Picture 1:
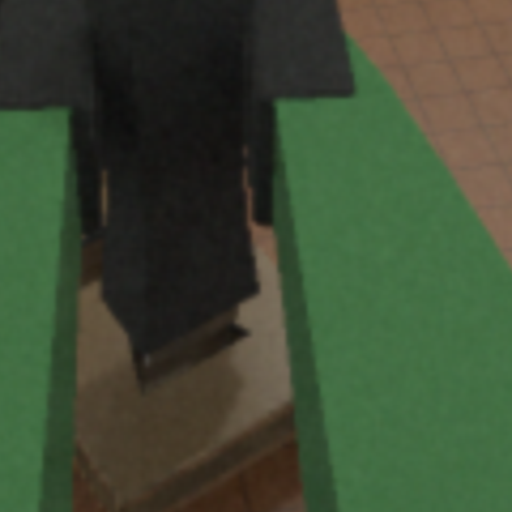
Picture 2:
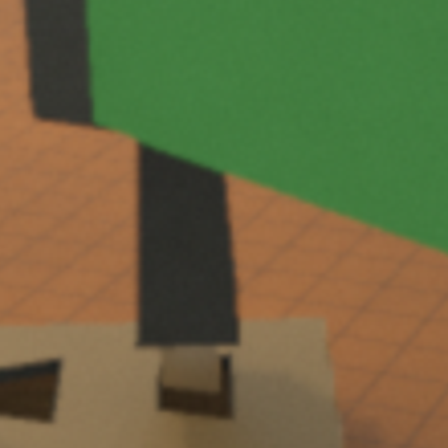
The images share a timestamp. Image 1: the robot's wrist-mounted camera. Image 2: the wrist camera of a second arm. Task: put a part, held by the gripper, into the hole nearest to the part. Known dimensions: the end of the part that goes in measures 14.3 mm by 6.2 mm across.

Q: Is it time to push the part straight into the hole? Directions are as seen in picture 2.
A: Yes. It's lined up and straight, so slide it straight in.

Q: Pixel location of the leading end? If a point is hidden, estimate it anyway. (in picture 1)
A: (181, 327)

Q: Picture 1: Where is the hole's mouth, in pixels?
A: (181, 341)

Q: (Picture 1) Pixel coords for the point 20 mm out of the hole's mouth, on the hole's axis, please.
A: (177, 236)

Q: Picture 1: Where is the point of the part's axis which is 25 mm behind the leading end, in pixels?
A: (176, 191)

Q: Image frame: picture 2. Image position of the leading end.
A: (190, 367)

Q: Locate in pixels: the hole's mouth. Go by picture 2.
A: (195, 386)

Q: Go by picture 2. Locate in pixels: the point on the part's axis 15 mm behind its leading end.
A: (184, 238)

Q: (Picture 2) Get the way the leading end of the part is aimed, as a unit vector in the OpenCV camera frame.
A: [0.07, 0.96, 0.27]

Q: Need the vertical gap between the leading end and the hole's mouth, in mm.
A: 2.1 mm

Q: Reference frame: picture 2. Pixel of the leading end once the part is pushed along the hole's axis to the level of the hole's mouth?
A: (191, 385)

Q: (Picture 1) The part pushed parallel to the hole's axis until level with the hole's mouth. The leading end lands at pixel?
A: (181, 338)

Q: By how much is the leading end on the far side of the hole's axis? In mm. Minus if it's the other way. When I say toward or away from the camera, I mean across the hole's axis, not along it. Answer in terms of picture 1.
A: 0.5
